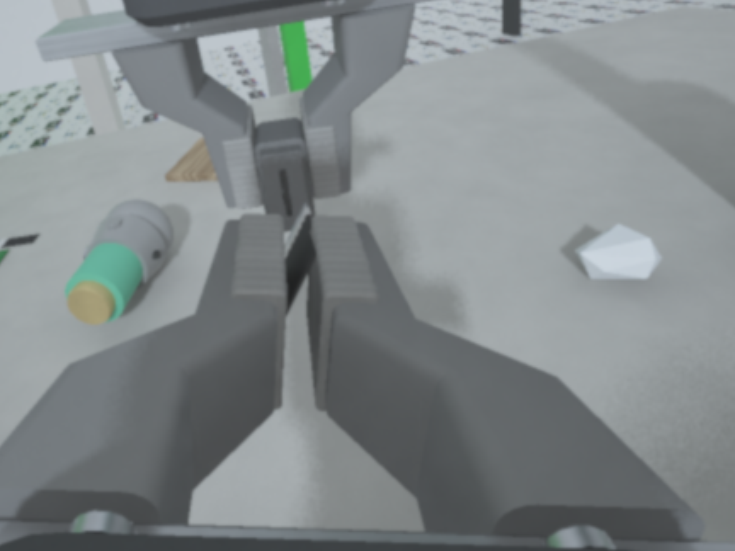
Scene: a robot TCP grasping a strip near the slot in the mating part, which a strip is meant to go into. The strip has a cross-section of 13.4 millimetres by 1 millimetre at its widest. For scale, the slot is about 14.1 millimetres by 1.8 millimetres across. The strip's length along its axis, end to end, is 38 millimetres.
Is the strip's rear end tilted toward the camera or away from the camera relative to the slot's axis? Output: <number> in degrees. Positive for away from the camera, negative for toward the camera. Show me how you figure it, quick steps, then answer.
Tip at [294, 228]
30 mm back along its center line: [297, 272]
If it were straight, that would be at [302, 314]
The difference has a component of 38.2 px toward the camera
At about 4.55 px/mm, that's 38.2 / 4.55 = 8.4 mm
Its rear end leans asin(8.4 / 30) = 16° that way, so its tip points away from the camera
Answer: -16

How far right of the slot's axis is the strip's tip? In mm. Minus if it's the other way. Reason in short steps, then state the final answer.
Tip at [294, 228], slot at [286, 193]
Gap along the axis ≈ 12.8 mm
Pushed straight in, it lands at [292, 203]
Its miss has a component of 5.7 px right
Scale that way ≈ 3.74 px/mm
Offset = 5.7 / 3.74 = 1.5 mm
Answer: 1.5

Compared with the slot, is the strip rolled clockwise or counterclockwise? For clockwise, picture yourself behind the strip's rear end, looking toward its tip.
Clockwise

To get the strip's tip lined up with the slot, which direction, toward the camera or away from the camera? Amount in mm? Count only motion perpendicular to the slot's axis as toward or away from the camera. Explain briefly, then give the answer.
Tip at [294, 228], slot at [286, 193]
Gap along the axis ≈ 12.8 mm
Pushed straight in, it lands at [292, 203]
Its miss has a component of 9.8 px away from the camera
Scale that way ≈ 3.34 px/mm
Offset = 9.8 / 3.34 = 2.9 mm
Answer: Toward, 2.9 mm

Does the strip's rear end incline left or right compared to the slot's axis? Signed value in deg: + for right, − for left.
-1

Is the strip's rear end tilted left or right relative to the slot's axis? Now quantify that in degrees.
Left, 1°

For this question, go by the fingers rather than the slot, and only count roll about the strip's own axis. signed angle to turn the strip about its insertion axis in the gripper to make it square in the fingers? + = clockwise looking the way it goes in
-24°

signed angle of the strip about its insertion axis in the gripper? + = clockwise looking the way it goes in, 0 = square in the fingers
+24°
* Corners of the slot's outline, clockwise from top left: [279, 170], [285, 169], [293, 216], [286, 217]
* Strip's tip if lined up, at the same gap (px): [287, 218]
